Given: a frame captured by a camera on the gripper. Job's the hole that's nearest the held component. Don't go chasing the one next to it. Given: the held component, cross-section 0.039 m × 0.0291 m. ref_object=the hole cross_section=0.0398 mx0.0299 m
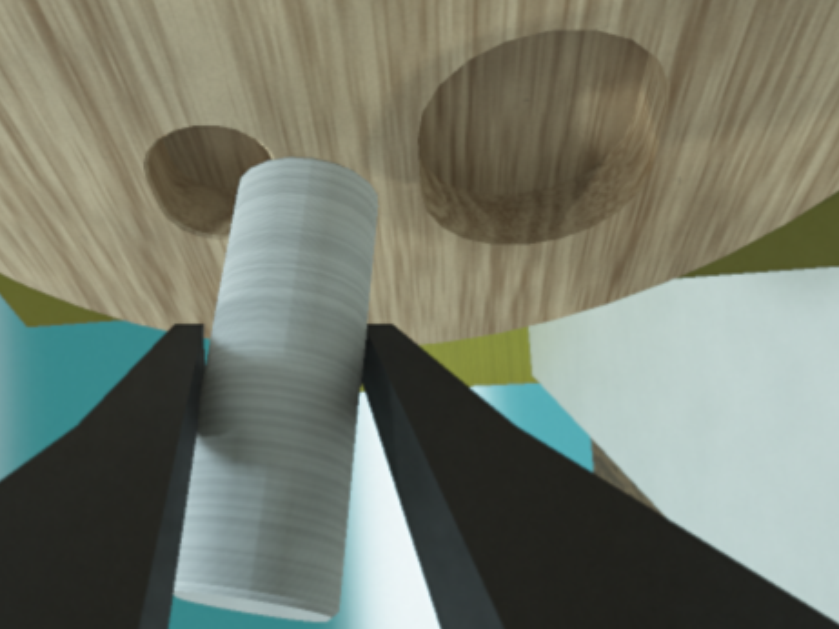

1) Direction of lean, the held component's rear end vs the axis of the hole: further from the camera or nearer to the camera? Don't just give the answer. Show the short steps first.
If it were straight, the held component would be seen about 50° from end-on
It's seen about 59° from end-on
Its rear end leans 59 - 50 = 9° further from the camera, so its leading end points nearer to the camera
Answer: Further

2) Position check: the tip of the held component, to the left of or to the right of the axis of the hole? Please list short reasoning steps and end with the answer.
Leading end at (307,205), hole at (216,187)
Gap along the axis ≈ 15.0 mm
Pushed straight in, it lands at (307,154)
Its miss has a component of 89.3 px to the right
Scale that way ≈ 4.33 px/mm
Offset = 89.3 / 4.33 = 20.6 mm
Answer: Right

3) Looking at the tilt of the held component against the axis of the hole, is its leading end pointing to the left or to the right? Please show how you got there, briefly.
Leading end at (307,205)
50 mm back along its center line: (274,435)
If it were straight, that would be at (306,423)
The difference has a component of 29.2 px to the left
At about 5.49 px/mm, that's 29.2 / 5.49 = 5.3 mm
Its rear end leans asin(5.3 / 50) = 6° that way, so its leading end points to the right
Answer: Right

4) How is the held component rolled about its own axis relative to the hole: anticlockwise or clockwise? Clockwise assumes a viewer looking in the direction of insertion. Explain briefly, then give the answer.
Across its leading end, its midline runs from (245,198) to (369,213)
Matched to the hole, that would run from (247,204) to (370,206)
So it's rolled about 12° clockwise
Answer: Clockwise

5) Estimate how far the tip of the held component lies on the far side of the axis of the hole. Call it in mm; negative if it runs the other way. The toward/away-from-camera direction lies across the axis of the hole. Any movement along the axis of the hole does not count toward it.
-12.9

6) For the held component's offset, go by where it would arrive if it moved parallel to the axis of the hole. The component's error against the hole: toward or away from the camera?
Toward

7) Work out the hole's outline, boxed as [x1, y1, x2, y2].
[147, 128, 282, 237]

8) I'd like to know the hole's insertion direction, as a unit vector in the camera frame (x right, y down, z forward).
[0.04, -0.82, 0.58]

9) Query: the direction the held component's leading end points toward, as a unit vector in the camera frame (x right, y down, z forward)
[0.15, -0.89, 0.44]
